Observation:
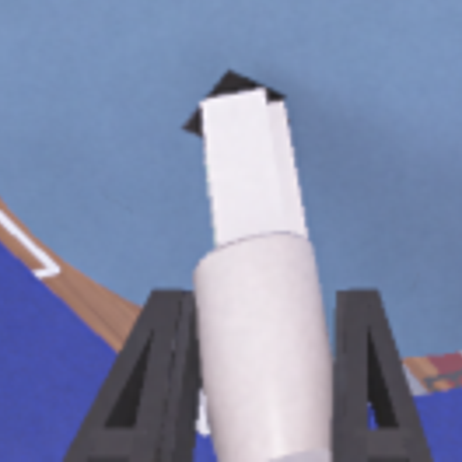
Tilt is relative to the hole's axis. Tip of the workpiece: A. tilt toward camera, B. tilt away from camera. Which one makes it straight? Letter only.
B
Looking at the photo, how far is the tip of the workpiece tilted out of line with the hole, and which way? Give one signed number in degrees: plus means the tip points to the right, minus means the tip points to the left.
-20.3°
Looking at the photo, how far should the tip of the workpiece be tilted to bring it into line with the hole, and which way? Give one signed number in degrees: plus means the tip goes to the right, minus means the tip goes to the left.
20.3°
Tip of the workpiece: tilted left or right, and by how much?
Left by 20.3°
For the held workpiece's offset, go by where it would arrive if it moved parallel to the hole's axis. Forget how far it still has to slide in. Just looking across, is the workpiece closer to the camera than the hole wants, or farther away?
closer
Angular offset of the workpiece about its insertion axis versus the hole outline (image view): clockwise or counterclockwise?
counterclockwise
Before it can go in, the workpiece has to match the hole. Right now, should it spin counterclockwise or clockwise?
clockwise
